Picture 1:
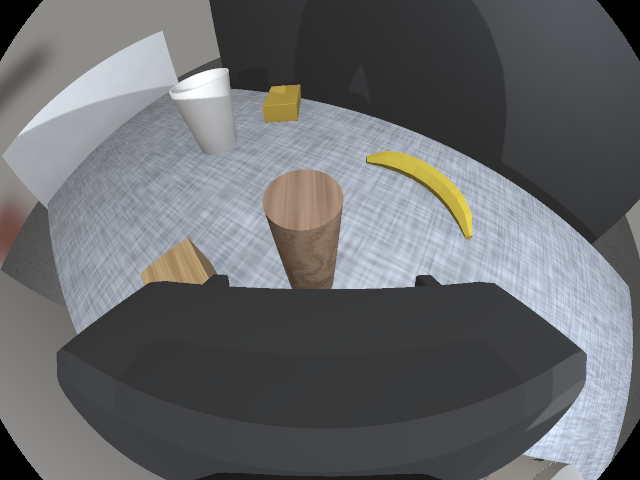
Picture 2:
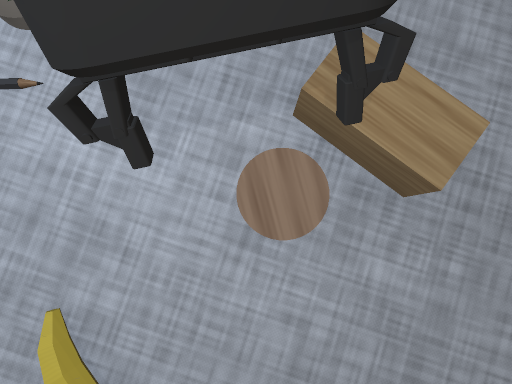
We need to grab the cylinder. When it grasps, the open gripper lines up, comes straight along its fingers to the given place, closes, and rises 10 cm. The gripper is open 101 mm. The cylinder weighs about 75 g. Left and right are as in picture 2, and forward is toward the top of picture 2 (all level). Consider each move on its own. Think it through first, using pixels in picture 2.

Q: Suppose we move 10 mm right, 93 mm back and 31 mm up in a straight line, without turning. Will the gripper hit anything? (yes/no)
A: Path of the gripper's tip: [246, 139] to [269, 347]
Height above the table: 75 mm to 106 mm
Nothing is in the way.
Answer: no

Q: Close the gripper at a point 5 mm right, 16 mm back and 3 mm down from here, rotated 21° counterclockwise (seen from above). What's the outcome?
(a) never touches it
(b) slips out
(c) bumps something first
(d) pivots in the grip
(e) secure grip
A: Open fingertips: [175, 223] and [333, 120]
Their height above the table: 72 mm
Way in: clear.
The fingers overlap it by 6 mm from their tips.
They meet a corner or a slope.
That's too steep for friction to hold.
Answer: b

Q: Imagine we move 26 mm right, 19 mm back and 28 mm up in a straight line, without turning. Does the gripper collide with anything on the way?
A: Path of the gripper's tip: [246, 139] to [305, 165]
Height above the table: 75 mm to 103 mm
Nothing is in the way.
Answer: No.

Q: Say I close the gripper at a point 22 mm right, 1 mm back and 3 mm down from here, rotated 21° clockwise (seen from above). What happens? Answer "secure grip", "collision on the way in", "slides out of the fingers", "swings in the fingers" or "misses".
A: Open fingertips: [195, 129] and [380, 156]
Their height above the table: 72 mm
Way in: clear.
Between the pads: nothing. They close 12 mm to the side of it.
Answer: misses

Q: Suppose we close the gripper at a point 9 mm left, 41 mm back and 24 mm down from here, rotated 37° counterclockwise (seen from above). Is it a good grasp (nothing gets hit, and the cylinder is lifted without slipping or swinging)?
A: Open fingertips: [174, 283] and [287, 154]
Their height above the table: 51 mm
Way in: clear.
The fingers overlap it by 14 mm from their tips.
They only catch its edge, so the first finger pushes it aside.
Answer: No

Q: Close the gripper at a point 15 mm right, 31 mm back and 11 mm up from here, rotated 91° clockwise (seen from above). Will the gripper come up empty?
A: Open fingertips: [256, 97] and [297, 301]
Their height above the table: 86 mm
Way in: clear.
The fingers overlap it by 30 mm from their tips.
Width at the pads: 38 mm
Once gripped, the pads press on it head-on.
Weight: about 75 g
Center of mass: [275, 202]
The pads can hold that.
Answer: No
